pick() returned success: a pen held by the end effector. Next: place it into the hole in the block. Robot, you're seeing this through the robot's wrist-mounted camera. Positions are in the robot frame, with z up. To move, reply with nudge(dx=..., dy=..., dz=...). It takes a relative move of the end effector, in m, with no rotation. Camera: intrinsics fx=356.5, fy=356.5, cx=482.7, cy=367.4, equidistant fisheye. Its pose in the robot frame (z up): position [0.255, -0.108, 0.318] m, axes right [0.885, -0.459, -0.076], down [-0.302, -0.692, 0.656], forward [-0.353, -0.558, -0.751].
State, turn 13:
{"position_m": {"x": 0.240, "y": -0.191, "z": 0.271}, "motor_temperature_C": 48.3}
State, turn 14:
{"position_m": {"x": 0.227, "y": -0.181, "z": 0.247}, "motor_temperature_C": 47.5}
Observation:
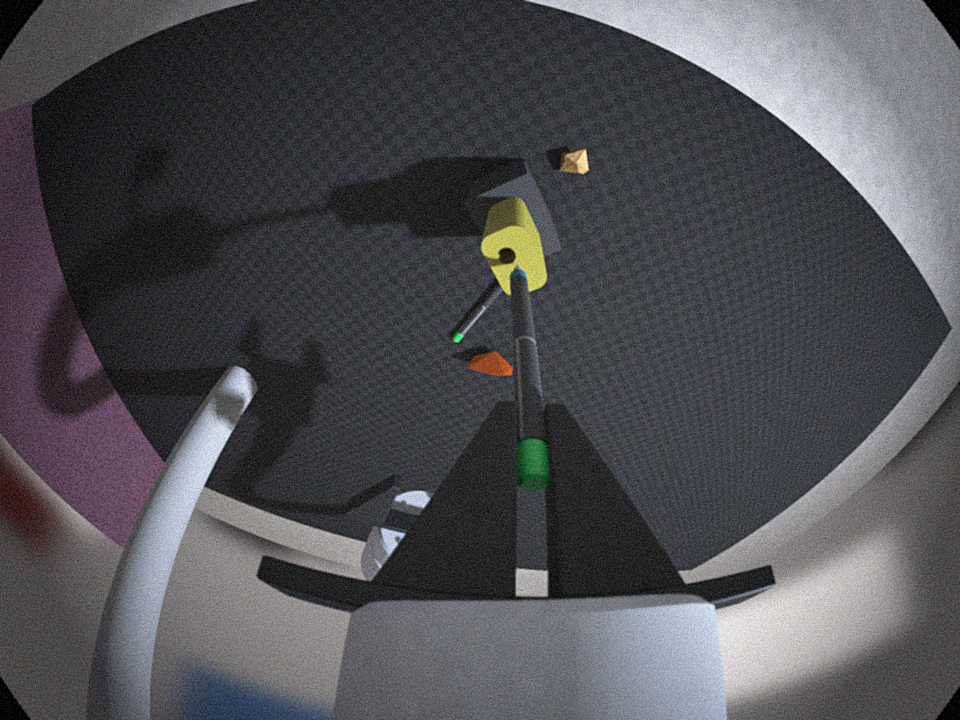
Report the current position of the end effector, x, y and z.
{"x": 0.227, "y": -0.181, "z": 0.247}

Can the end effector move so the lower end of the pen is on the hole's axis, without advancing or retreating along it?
nudge(dx=-0.003, dy=0.006, dz=0.000)

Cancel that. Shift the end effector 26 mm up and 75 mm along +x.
nudge(dx=0.075, dy=0.000, dz=0.026)

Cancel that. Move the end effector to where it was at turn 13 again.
nudge(dx=0.013, dy=-0.010, dz=0.024)
